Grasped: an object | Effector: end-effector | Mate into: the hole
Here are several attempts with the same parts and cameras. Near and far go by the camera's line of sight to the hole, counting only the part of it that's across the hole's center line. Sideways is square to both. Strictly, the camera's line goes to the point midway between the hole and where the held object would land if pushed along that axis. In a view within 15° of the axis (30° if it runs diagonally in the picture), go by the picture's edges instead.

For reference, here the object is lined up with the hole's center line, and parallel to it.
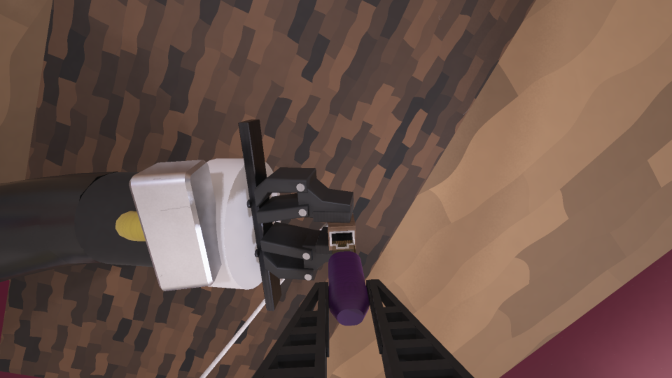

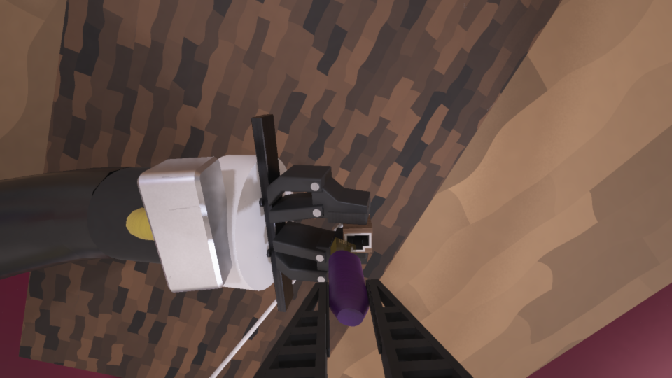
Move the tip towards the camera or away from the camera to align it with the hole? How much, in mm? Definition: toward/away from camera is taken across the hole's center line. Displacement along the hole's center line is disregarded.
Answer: Towards, 2 mm

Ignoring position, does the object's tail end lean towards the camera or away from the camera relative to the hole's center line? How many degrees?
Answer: Towards, 1°
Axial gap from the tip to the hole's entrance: 0 mm

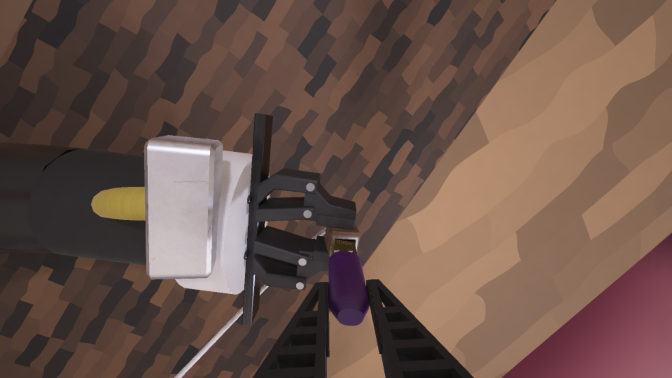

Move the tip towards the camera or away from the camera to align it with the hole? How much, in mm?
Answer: Away, 2 mm

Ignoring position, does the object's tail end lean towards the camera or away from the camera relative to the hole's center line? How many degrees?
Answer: Away, 3°
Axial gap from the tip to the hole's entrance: 3 mm

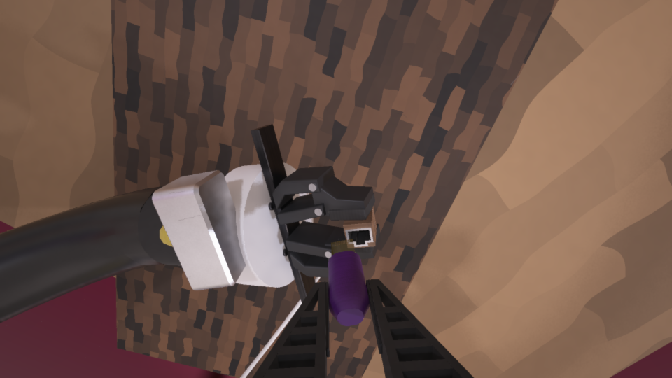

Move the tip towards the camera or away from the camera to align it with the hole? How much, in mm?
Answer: Towards, 5 mm

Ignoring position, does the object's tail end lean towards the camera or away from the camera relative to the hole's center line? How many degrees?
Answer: Towards, 4°
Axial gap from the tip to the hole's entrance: 6 mm

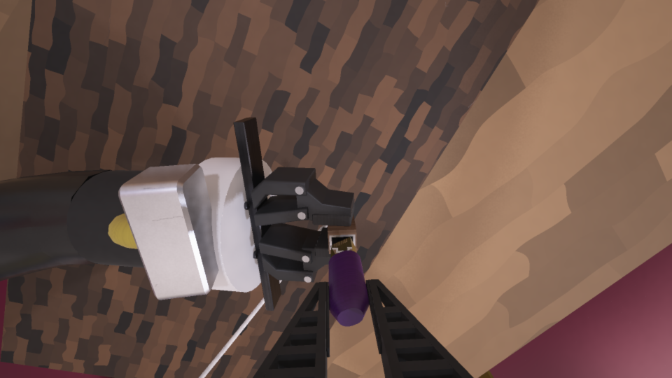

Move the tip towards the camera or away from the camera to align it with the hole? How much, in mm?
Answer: 0 mm

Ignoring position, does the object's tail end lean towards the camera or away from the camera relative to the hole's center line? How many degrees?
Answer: Towards, 3°
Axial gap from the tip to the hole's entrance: 4 mm

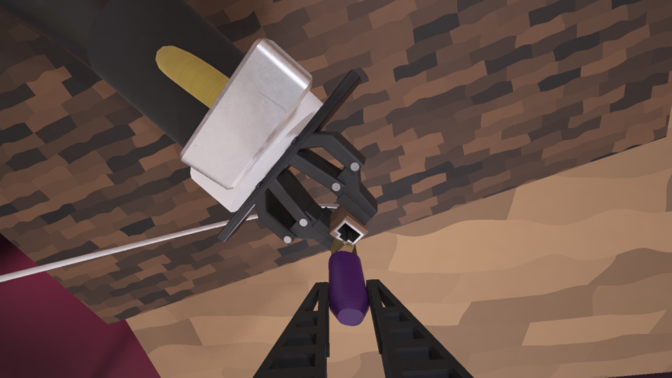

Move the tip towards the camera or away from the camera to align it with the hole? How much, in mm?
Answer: Towards, 4 mm

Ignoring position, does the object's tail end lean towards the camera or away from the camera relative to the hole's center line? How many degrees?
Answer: Towards, 2°
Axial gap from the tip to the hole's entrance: 7 mm
